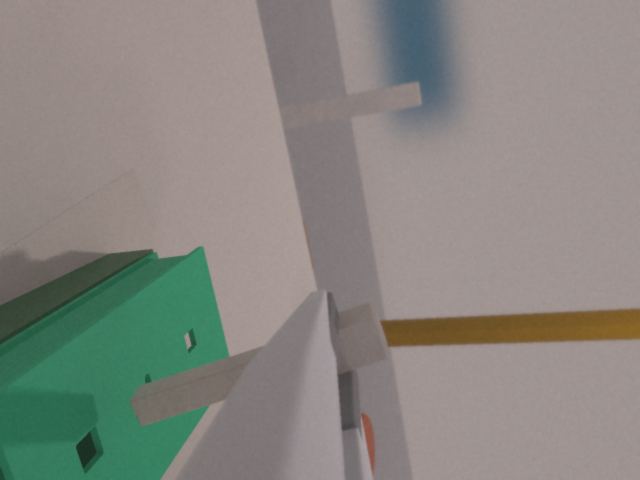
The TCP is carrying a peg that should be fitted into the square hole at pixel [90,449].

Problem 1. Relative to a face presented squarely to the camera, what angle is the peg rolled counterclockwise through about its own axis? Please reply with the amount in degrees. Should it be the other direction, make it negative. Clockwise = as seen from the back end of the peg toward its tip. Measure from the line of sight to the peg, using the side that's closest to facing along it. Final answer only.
+24
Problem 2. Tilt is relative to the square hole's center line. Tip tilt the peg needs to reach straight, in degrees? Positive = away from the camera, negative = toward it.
+4°
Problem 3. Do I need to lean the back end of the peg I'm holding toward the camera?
Yes.
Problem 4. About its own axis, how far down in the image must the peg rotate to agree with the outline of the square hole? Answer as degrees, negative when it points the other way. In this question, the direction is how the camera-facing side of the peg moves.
0
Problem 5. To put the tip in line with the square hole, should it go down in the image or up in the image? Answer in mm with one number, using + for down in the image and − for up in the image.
+11
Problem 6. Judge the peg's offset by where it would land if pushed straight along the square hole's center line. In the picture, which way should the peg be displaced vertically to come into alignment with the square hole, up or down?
Down
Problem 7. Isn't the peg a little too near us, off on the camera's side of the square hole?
No
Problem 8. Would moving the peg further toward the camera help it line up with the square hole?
Yes
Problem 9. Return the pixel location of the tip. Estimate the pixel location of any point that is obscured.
(139, 406)
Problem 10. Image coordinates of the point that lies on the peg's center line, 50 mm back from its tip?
(309, 351)
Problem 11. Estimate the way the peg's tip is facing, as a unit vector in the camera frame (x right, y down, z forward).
[-0.94, 0.32, 0.08]
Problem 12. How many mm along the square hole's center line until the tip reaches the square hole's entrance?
10 mm
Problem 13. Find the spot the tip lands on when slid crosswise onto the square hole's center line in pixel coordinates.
(123, 448)
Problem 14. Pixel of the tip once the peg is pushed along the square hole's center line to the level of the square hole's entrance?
(108, 407)
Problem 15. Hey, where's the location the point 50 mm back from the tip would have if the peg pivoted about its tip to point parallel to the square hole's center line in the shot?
(313, 396)
